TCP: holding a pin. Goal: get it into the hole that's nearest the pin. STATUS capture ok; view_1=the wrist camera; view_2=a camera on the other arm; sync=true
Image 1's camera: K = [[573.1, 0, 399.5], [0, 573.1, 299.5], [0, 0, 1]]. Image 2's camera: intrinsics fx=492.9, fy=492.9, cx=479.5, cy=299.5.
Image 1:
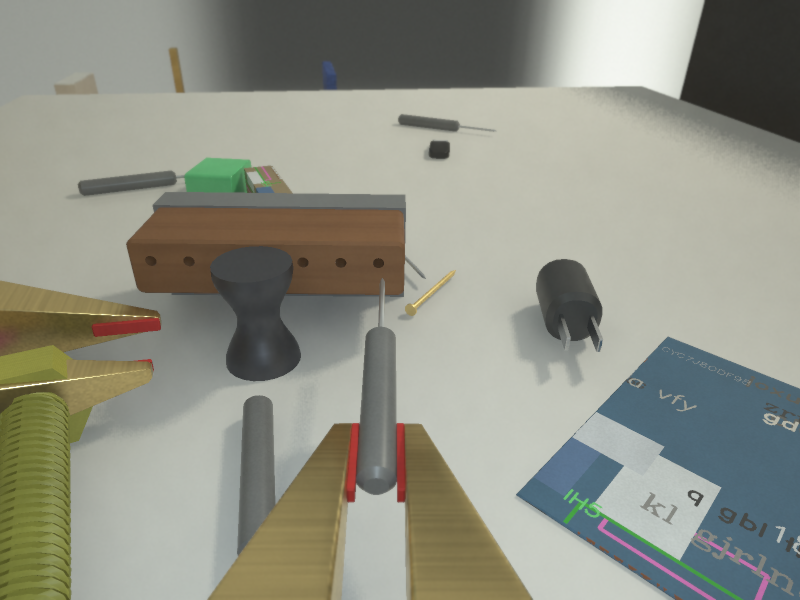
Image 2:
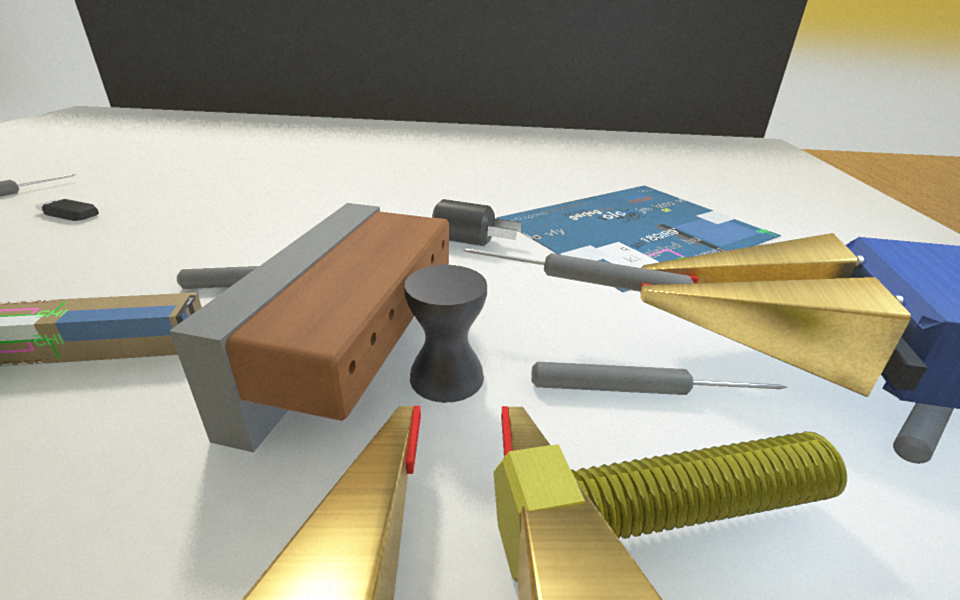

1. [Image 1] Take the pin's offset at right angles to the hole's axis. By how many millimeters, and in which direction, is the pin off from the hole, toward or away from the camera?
2.1 mm away from the camera
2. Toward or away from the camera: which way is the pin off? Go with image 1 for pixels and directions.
Away from the camera
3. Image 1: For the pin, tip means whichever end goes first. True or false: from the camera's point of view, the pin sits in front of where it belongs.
False
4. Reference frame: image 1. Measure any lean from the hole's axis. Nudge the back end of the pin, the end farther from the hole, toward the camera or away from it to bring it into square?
Toward the camera
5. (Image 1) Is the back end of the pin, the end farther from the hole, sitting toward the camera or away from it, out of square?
Away from it
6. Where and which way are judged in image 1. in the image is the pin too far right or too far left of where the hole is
too far right
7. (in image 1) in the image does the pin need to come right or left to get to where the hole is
left
